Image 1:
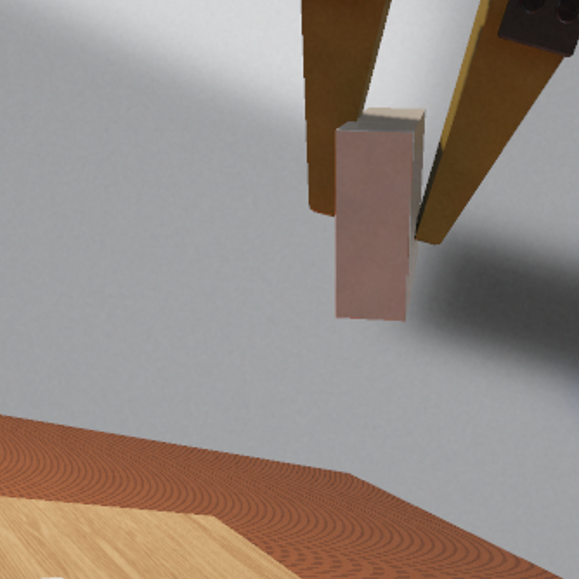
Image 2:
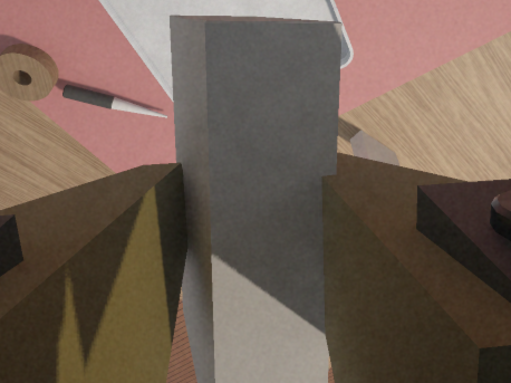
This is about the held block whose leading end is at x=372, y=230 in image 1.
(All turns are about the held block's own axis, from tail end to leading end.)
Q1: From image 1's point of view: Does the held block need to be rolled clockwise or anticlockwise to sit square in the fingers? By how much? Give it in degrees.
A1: 14 deg clockwise
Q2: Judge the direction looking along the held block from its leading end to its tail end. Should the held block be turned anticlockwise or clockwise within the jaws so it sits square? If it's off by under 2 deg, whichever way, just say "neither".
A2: clockwise
